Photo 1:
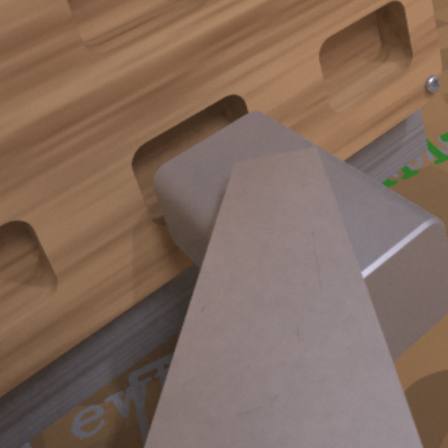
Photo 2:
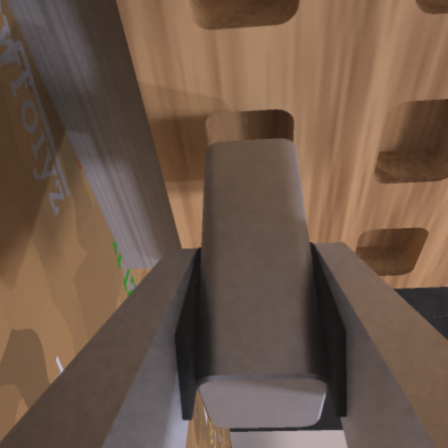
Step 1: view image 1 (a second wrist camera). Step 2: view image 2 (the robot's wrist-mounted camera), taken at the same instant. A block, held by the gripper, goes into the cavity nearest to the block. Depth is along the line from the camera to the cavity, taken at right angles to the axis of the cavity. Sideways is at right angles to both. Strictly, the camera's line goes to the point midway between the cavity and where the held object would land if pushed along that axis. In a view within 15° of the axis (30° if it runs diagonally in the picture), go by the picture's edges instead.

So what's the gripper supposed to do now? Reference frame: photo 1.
It's lined up and straight, so slide it straight in.
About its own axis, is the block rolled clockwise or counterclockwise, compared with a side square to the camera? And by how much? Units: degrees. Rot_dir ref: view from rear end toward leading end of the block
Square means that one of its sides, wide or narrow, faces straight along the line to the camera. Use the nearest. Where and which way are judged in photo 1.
26.5 deg clockwise
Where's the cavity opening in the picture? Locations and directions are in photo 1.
[199, 159]
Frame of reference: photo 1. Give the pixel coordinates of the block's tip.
[219, 176]
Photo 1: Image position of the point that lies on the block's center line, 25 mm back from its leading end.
[284, 227]
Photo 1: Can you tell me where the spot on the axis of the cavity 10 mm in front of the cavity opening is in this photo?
[221, 176]
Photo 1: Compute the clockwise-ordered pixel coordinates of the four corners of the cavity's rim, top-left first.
[126, 153], [241, 87], [263, 164], [156, 233]
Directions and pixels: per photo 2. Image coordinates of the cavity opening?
[250, 154]
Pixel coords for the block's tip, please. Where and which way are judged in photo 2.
[252, 180]
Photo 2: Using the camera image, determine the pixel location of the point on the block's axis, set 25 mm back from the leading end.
[256, 263]
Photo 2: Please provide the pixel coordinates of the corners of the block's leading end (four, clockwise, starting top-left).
[205, 142], [294, 137], [291, 211], [216, 215]
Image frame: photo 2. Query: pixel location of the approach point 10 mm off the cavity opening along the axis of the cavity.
[252, 181]
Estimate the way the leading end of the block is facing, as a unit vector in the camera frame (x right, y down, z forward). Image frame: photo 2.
[0.00, -0.74, 0.67]
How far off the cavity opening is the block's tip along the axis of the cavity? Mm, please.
10 mm
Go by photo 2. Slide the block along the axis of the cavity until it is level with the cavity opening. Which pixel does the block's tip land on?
[250, 153]
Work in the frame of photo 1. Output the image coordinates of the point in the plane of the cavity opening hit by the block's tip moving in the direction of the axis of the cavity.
[198, 159]
